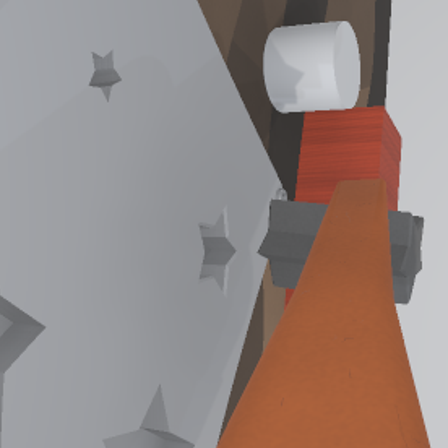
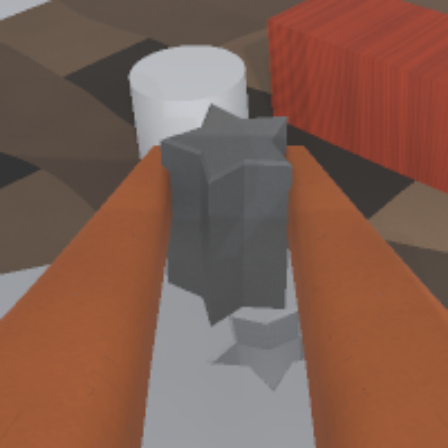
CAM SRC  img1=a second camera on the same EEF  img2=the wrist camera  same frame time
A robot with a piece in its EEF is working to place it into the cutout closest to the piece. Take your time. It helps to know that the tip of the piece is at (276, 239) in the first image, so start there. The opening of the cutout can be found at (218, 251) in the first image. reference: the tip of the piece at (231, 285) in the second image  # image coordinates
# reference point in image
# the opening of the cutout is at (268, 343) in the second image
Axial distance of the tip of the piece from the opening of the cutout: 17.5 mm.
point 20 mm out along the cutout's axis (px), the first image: (295, 253)
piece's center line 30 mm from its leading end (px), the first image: (408, 254)
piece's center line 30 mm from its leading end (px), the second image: (231, 146)
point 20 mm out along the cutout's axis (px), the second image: (262, 263)
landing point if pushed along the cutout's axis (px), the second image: (238, 354)
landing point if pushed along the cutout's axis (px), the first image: (208, 238)
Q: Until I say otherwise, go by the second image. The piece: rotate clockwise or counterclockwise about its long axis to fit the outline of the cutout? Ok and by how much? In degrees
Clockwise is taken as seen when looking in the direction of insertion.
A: counterclockwise, 20°
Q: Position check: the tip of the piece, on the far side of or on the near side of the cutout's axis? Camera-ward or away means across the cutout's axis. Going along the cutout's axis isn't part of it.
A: near side
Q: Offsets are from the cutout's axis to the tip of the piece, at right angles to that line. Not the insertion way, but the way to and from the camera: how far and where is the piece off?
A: 2.0 mm too close to the camera
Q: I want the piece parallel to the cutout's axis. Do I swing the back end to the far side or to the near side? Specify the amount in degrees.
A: far side, 4°
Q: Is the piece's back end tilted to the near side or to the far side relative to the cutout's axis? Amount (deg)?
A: near side, 4°
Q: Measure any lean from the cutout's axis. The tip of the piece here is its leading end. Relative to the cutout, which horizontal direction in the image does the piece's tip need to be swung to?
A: Right
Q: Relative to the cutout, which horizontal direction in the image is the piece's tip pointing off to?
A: Left
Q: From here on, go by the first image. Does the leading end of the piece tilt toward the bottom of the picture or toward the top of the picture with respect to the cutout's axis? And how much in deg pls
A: up, 6°
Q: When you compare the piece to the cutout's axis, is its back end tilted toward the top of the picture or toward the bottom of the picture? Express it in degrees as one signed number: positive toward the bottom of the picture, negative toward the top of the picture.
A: +6
